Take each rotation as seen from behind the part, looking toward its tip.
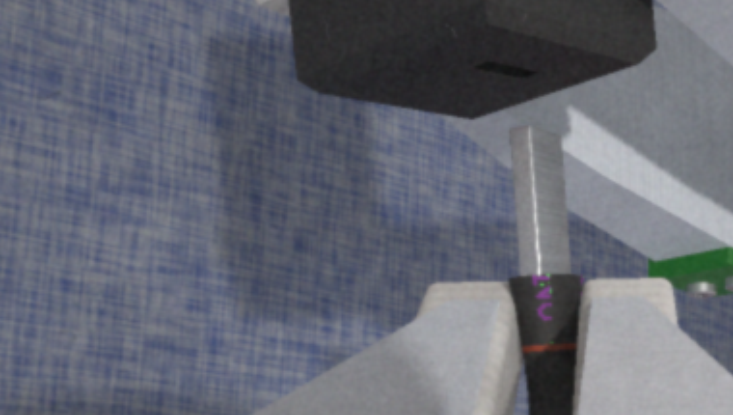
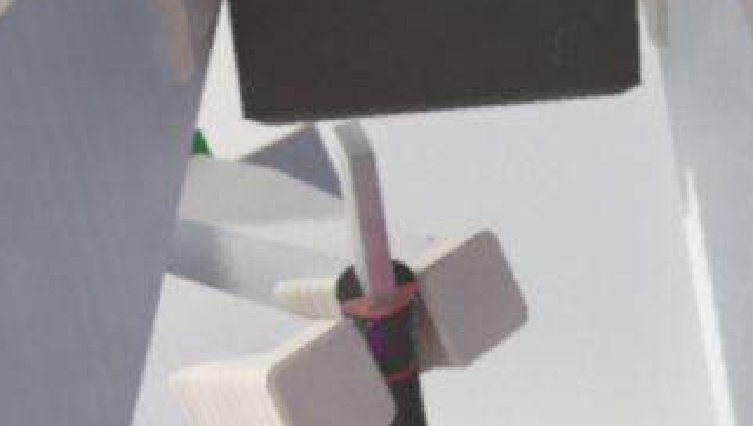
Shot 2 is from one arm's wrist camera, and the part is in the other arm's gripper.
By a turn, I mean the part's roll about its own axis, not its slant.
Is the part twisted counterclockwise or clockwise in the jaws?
Counterclockwise

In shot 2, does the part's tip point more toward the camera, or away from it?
Toward

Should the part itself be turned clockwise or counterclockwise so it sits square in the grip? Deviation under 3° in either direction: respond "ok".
Clockwise
